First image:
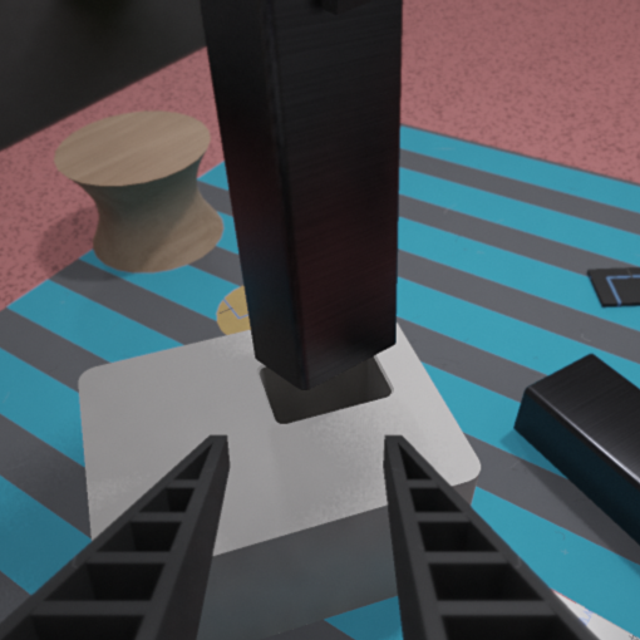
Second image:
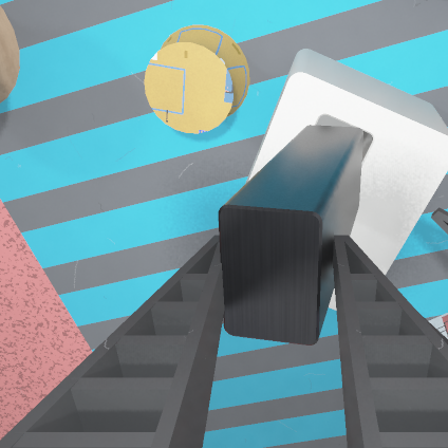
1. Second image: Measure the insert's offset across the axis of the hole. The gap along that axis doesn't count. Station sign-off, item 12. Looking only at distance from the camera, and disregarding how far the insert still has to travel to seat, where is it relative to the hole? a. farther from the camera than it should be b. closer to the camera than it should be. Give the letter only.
b

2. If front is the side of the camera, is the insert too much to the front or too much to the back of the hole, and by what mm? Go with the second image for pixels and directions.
Too much to the front, 1 mm.

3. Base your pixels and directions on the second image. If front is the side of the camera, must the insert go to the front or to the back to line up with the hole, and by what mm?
To the back, 1 mm.

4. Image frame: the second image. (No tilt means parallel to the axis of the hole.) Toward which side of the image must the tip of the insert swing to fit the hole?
Left

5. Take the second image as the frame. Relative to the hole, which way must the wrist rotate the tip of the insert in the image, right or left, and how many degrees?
Left, 8 degrees

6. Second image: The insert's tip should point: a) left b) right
a

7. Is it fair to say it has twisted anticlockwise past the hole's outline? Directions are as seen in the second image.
Yes

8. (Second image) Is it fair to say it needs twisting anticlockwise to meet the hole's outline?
No

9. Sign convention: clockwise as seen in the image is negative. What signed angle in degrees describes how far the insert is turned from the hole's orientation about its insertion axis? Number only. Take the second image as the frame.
23

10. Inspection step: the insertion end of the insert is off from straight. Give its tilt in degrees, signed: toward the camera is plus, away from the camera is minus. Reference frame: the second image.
-7°
